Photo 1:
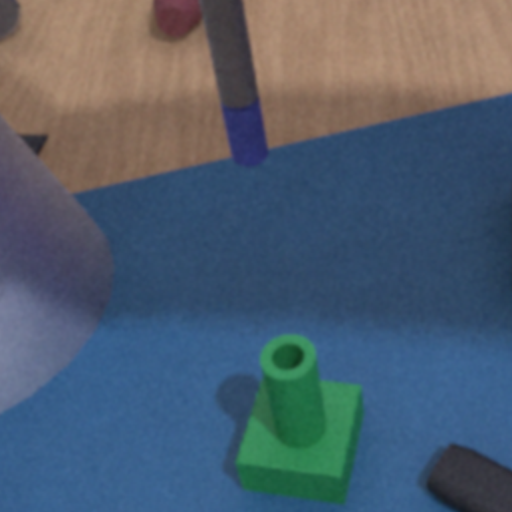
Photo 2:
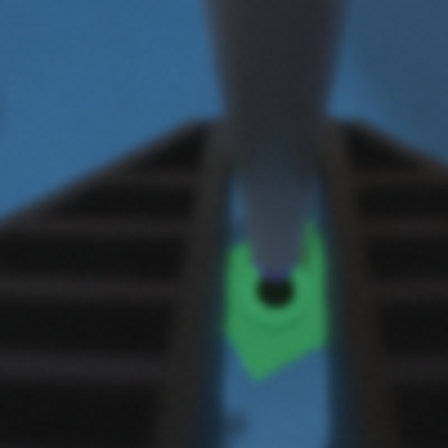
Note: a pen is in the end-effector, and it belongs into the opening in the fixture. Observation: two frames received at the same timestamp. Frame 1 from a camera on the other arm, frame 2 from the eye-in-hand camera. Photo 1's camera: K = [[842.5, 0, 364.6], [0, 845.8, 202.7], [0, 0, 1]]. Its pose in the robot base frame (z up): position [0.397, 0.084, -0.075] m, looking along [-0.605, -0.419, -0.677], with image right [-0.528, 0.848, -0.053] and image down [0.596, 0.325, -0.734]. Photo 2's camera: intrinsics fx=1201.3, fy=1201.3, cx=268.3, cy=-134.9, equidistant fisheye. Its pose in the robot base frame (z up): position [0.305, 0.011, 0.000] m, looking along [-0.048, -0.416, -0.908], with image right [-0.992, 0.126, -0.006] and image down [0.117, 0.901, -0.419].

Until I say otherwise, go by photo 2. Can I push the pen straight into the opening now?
Yes. It's lined up and straight, so slide it straight in.
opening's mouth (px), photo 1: [288, 356]
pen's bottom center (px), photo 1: [250, 158]
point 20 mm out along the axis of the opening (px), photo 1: [278, 304]
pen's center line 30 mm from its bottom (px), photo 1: [225, 25]
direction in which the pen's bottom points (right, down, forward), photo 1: [0.05, 0.73, 0.68]
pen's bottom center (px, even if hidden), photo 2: [275, 256]
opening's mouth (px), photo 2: [275, 289]
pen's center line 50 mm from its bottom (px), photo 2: [275, 207]
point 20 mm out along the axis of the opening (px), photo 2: [275, 281]
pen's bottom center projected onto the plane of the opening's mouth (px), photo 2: [275, 289]
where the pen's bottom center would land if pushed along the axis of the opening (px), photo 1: [288, 356]
